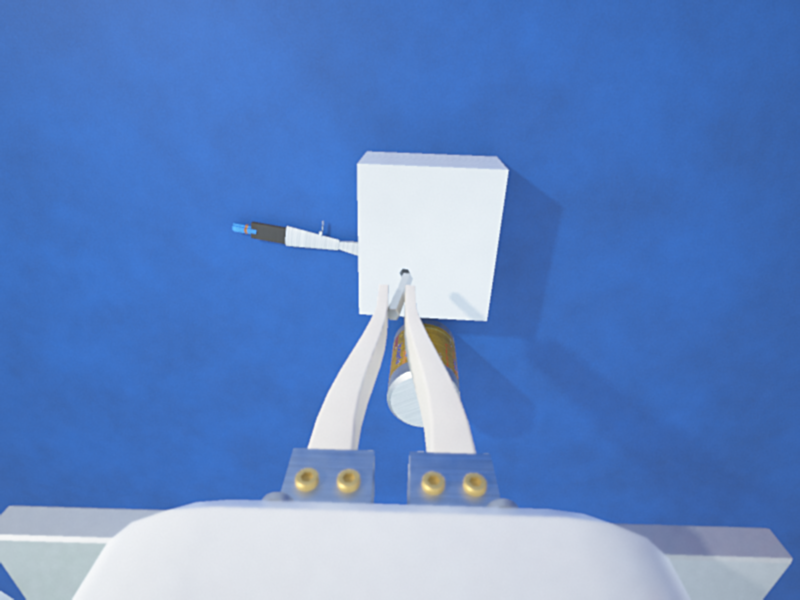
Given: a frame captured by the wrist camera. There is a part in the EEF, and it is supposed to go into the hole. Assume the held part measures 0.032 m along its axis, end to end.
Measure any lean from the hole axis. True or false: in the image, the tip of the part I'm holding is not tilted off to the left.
True
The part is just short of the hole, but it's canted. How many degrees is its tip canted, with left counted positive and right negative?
-7°
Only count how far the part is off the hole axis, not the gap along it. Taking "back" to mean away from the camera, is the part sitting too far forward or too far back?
too far forward
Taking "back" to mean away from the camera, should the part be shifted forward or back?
back
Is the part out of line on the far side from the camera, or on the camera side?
On the camera side, 8 mm.
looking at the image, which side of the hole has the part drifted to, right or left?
right
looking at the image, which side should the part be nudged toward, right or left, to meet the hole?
left
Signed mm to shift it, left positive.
1 mm
